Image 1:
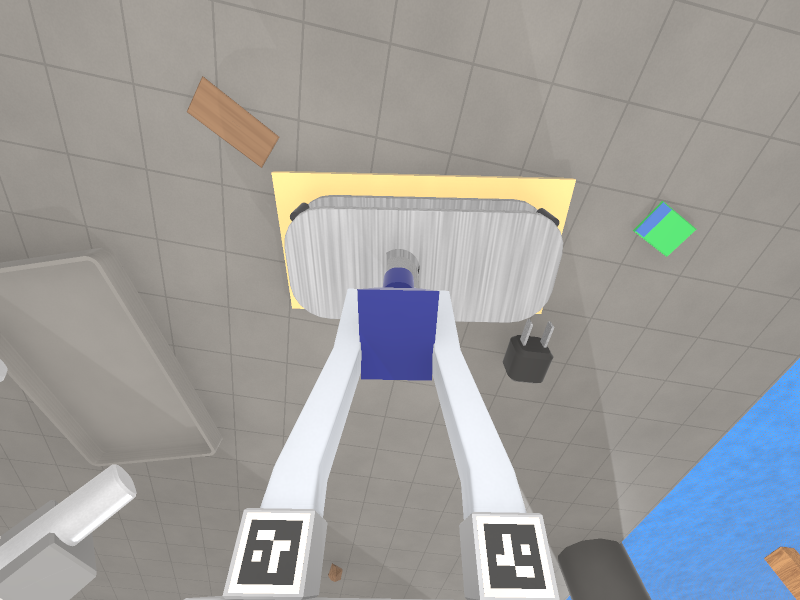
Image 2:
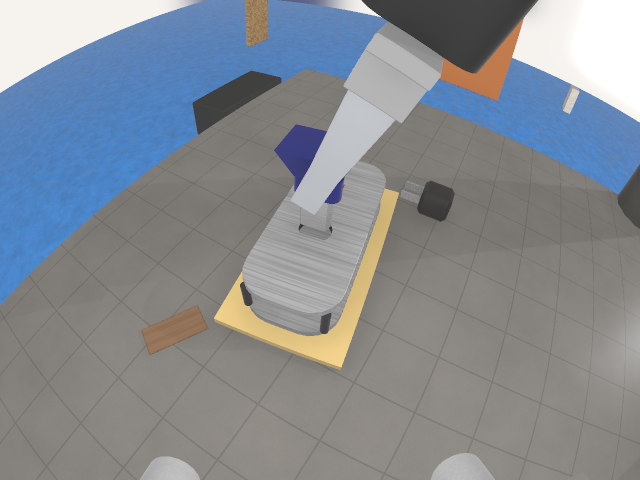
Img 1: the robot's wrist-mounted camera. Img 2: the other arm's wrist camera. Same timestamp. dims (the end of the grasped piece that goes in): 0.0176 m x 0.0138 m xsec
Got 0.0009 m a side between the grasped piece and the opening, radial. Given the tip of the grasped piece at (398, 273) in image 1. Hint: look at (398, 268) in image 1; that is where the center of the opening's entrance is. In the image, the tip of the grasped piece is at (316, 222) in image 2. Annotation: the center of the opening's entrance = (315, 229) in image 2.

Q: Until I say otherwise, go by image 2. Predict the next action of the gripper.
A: It's lined up and straight, so slide it straight in.
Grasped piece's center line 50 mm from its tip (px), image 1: (397, 335)
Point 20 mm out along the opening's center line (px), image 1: (398, 287)
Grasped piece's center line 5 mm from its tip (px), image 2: (316, 215)
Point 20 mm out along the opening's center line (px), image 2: (317, 204)
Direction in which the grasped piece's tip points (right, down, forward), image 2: [-0.05, 0.65, 0.76]
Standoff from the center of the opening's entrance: 0.0060 m
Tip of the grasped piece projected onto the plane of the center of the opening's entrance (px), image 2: (315, 229)
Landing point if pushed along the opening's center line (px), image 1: (398, 268)
